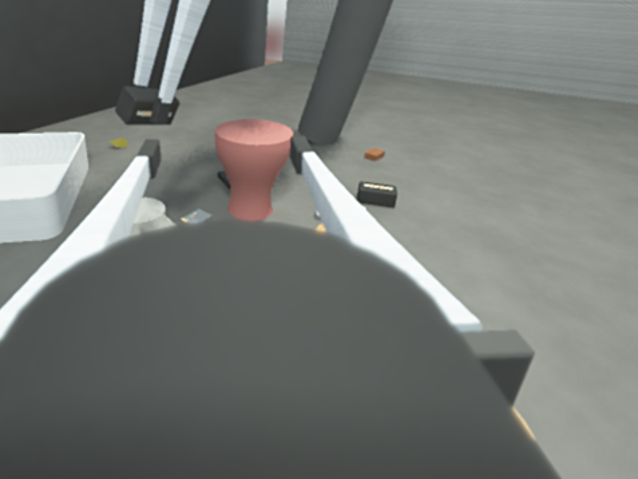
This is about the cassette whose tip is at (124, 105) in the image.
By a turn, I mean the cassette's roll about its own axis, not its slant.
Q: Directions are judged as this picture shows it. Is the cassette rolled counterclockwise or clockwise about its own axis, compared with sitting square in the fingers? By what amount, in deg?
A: 13.1° clockwise

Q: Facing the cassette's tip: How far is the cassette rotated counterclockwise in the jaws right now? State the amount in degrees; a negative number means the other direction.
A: -13.1

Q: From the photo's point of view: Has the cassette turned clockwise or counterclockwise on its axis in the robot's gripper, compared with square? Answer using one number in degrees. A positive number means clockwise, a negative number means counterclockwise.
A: 13.1

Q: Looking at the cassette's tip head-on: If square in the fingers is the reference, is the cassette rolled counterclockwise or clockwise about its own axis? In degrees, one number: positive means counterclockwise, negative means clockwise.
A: -13.1
